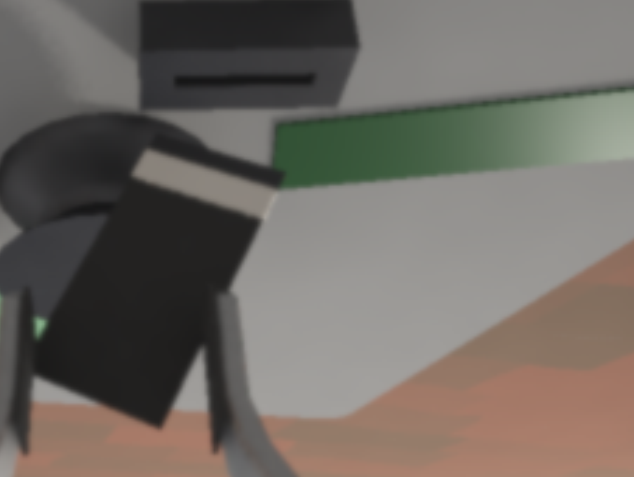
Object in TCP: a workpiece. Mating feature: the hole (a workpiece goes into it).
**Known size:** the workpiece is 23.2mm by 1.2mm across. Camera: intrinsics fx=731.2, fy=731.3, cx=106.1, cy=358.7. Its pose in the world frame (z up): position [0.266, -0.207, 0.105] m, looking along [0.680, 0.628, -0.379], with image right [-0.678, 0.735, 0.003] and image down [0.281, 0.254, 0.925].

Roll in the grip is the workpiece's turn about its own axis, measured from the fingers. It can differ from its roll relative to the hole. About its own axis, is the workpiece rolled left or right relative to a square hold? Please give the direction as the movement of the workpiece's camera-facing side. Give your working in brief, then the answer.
Across its tip, its midline runs from (156, 135) to (285, 174)
Square in the fingers, that would run from (156, 130) to (284, 178)
So it's rolled about 5° left
So: left
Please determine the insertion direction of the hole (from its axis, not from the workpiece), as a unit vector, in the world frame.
[0.00, 0.00, -1.00]
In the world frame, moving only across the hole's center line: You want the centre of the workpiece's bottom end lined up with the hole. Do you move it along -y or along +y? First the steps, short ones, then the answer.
Move right ≈ 5.1 mm, along [-0.82, 0.57, 0.00]
Move farther from the camera ≈ 0.6 mm, along [0.57, 0.82, 0.00]
y: 5.1 × 0.57 + 0.6 × 0.82 = 3.4 mm
So: +y
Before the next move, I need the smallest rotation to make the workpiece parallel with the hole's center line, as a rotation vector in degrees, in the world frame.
[-20, -18, 0]
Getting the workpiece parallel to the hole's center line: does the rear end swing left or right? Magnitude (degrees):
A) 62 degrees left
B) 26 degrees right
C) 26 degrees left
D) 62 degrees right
B
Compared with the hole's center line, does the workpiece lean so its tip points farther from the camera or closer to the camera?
farther
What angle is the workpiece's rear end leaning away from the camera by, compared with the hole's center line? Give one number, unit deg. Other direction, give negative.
-7
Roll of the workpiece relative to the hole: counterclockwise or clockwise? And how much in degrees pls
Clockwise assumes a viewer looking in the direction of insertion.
6 degrees counterclockwise
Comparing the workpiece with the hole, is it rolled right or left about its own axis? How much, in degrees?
6 degrees left
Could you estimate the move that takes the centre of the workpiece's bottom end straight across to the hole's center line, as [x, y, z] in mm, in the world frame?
[-3.9, 3.4, 0.0]
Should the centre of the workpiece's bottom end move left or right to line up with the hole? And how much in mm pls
5.1 mm right
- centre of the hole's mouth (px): (243, 81)
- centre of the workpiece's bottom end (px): (219, 154)
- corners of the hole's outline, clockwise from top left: (174, 77), (315, 74), (312, 85), (173, 87)
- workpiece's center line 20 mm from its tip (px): (170, 246)
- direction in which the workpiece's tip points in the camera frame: [0.44, -0.83, 0.35]
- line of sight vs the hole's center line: 48 degrees
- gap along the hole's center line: 15.2 mm
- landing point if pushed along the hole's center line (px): (214, 83)
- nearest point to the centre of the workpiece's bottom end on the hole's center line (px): (250, 152)
